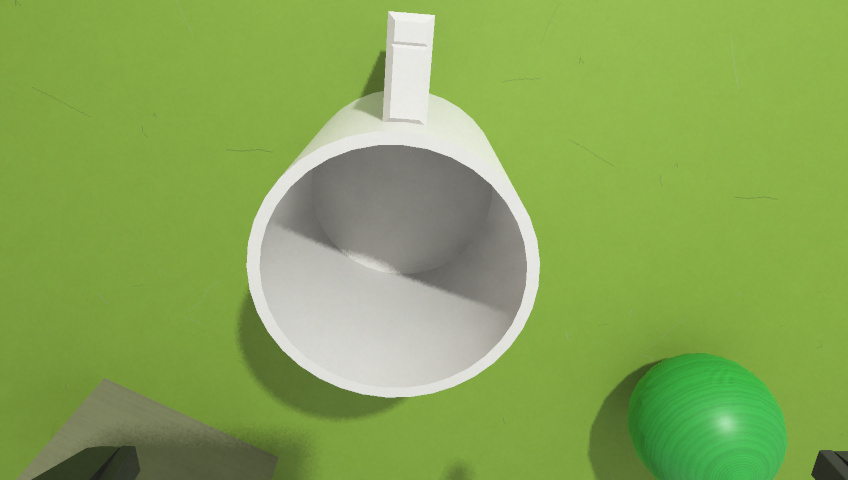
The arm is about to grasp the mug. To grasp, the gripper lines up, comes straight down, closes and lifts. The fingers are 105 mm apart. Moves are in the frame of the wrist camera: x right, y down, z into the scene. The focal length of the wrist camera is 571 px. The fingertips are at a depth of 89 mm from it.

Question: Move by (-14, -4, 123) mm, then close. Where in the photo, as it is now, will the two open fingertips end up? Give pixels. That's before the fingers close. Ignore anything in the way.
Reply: (267, 320) and (551, 322)

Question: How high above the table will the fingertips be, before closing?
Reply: 42 mm

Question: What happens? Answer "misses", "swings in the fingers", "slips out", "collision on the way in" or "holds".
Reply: slips out
